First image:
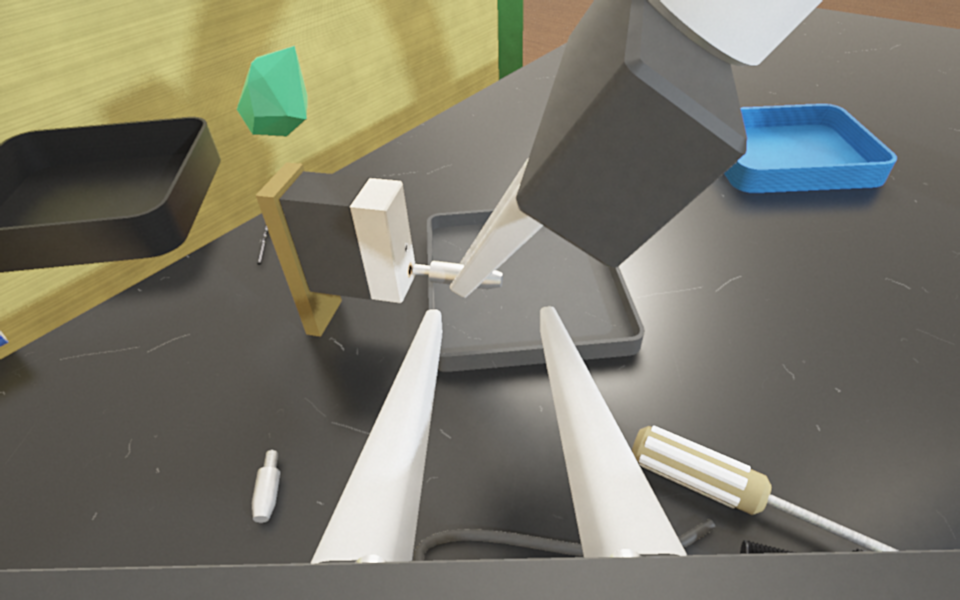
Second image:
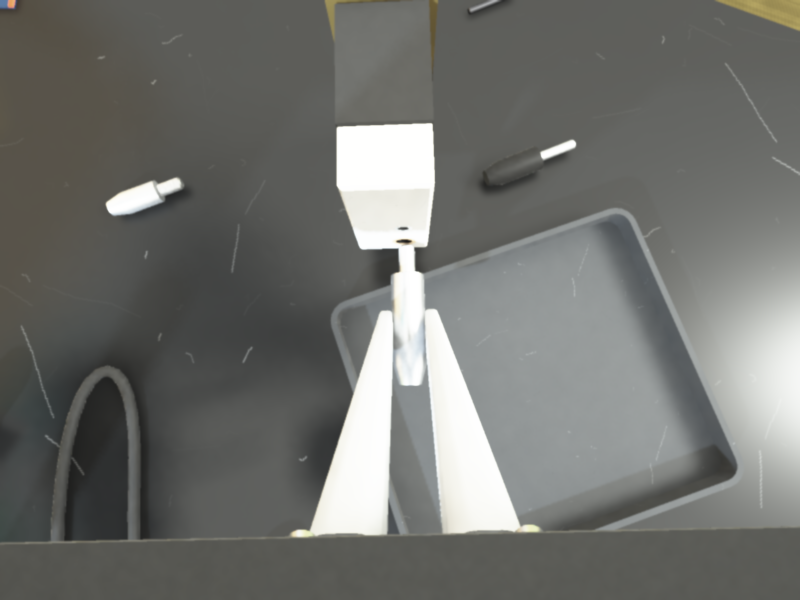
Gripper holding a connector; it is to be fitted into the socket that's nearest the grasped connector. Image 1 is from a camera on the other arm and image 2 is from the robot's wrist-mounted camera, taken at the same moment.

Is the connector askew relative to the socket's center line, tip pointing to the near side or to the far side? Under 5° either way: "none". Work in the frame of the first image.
none
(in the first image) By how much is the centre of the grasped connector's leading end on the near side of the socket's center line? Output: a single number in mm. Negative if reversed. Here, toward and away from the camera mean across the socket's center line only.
-1
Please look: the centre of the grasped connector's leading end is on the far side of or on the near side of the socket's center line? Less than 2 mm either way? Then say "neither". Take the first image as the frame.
neither
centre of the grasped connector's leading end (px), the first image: (413, 269)
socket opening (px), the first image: (409, 269)
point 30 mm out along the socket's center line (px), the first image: (462, 276)
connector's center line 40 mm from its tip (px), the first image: (484, 278)
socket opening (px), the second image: (403, 241)
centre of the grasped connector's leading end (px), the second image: (406, 245)
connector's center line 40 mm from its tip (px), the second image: (409, 357)
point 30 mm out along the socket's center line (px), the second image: (406, 323)
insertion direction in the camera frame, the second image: [-0.03, -0.99, 0.16]
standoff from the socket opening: 2 mm
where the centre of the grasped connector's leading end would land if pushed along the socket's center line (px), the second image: (406, 241)
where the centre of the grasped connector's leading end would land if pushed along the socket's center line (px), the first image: (410, 268)
